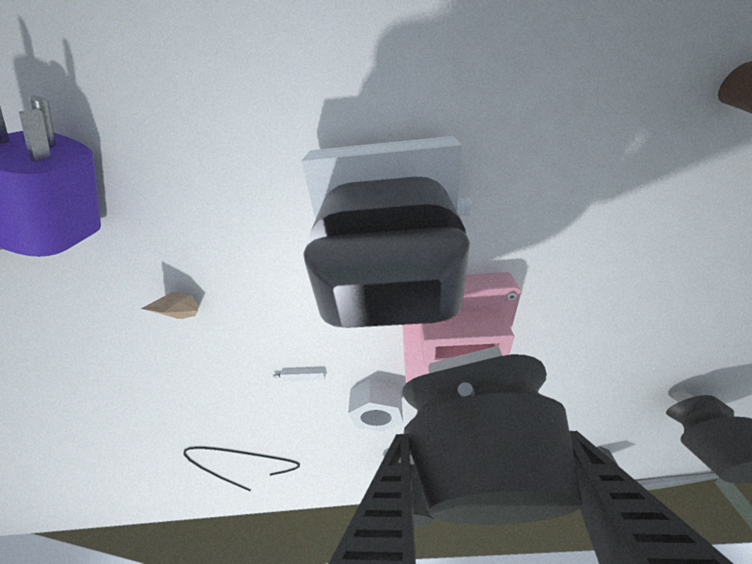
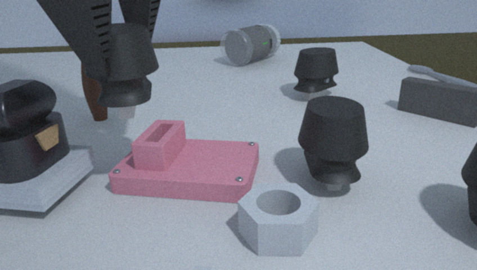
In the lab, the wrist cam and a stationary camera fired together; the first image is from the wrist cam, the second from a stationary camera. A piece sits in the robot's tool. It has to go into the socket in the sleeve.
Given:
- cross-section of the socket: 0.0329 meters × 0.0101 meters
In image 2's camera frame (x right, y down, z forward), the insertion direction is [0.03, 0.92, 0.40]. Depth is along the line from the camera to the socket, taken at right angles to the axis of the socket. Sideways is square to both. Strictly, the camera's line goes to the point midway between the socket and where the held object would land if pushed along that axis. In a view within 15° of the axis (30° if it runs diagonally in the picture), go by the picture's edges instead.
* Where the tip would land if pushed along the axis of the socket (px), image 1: x=456, y=330
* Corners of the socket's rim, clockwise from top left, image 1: x=436, y=347, x=500, y=344, x=497, y=356, x=435, y=359
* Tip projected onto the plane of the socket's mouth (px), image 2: x=132, y=134
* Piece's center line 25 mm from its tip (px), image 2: x=123, y=74

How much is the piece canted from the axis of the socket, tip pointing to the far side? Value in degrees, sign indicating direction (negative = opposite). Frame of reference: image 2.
2
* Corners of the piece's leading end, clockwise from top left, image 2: x=124, y=103, x=136, y=102, x=133, y=118, x=120, y=119

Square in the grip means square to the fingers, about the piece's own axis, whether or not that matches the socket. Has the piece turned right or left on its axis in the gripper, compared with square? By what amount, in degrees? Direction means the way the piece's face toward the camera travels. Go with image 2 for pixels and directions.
20 degrees right
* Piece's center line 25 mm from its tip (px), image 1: x=477, y=415
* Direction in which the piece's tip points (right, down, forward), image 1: [0.03, -0.63, 0.77]
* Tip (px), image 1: x=464, y=360

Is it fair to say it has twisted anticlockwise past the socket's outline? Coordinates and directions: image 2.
Yes

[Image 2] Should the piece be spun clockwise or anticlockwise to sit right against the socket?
clockwise
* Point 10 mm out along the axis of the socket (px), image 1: x=471, y=367
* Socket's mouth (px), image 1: x=467, y=352
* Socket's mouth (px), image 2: x=159, y=131
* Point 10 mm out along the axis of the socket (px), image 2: x=157, y=118
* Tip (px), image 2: x=128, y=110
